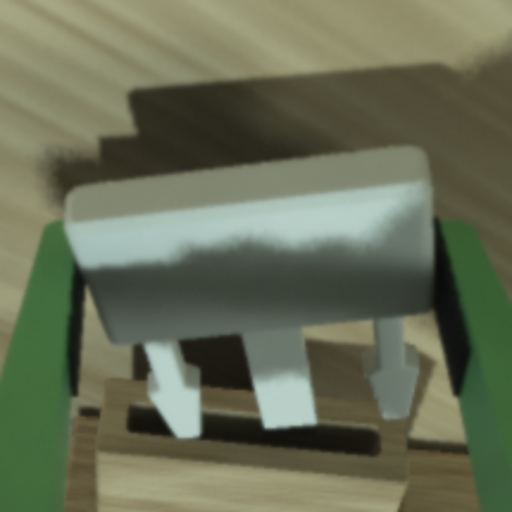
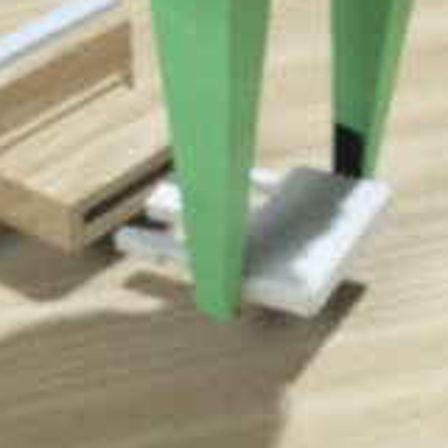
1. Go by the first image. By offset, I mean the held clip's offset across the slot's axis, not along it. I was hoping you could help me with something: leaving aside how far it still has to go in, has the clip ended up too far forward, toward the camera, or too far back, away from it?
forward
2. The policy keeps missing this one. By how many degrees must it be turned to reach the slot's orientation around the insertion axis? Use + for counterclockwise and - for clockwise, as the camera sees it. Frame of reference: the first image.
-5°
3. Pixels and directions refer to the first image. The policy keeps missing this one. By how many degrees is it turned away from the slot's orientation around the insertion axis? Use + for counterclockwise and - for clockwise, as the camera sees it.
5°
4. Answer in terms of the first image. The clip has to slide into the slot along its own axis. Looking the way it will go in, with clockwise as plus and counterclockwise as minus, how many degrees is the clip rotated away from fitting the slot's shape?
-5°
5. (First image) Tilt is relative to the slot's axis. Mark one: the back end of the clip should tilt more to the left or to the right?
right
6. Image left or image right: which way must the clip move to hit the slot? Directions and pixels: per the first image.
Image left
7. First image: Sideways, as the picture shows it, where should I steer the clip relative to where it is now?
Further left
